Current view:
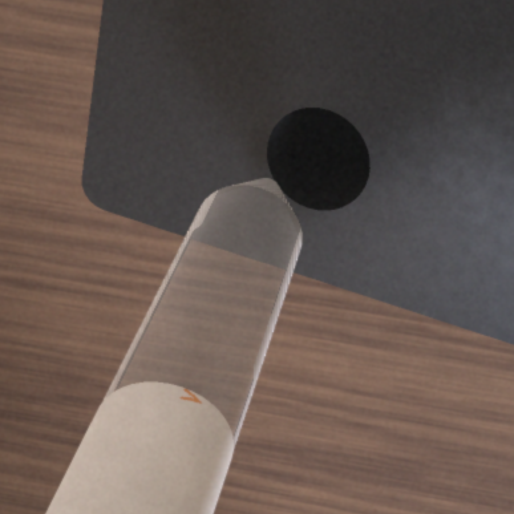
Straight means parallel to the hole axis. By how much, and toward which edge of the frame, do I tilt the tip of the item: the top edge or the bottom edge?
9° toward the bottom edge
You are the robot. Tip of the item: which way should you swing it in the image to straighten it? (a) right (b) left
a
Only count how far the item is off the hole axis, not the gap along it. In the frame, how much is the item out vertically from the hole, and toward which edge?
3 mm, toward the bottom edge
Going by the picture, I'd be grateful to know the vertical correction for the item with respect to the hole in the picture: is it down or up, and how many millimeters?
Up, 3 mm
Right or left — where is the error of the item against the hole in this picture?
Left
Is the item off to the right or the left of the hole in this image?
The left
